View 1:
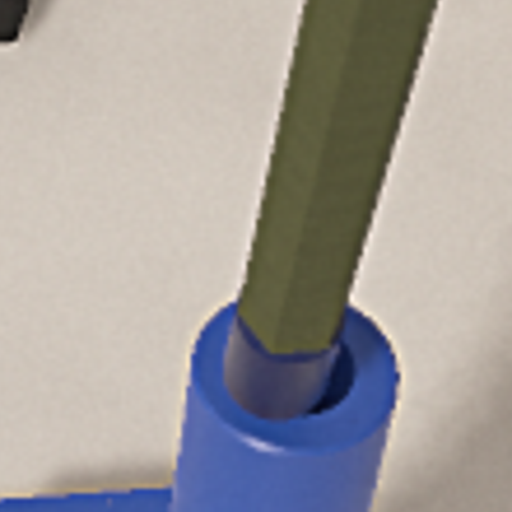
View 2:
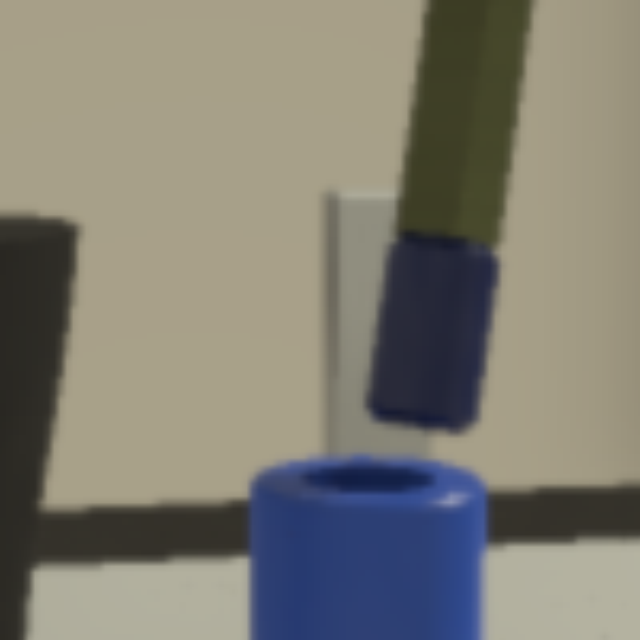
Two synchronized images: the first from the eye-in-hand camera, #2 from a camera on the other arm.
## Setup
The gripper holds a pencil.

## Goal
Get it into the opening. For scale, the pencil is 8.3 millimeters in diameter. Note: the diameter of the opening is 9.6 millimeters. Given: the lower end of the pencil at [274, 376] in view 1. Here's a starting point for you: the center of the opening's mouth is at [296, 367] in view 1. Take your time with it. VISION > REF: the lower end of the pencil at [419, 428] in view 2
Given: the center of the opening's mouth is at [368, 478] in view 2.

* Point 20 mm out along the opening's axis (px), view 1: [325, 210]
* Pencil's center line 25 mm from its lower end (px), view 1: [308, 245]
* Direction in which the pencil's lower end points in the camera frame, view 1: [-0.17, 0.40, 0.90]
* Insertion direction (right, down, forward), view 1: [-0.17, 0.62, 0.77]
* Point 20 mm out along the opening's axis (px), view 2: [370, 201]
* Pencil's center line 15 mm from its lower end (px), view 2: [448, 224]
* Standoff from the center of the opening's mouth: 3.3 mm
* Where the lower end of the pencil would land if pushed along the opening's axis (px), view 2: [418, 473]
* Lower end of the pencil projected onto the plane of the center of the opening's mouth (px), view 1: [270, 401]

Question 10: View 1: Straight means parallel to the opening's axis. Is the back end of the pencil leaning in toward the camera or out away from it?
toward

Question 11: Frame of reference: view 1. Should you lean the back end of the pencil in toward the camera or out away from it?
away

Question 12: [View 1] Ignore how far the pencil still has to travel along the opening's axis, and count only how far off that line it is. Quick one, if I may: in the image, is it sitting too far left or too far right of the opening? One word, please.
left

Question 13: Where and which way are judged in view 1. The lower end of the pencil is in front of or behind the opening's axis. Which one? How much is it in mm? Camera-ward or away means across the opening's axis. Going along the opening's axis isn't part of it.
3.8 mm in front

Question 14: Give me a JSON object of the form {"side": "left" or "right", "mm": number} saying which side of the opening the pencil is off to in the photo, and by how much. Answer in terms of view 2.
{"side": "right", "mm": 3.6}
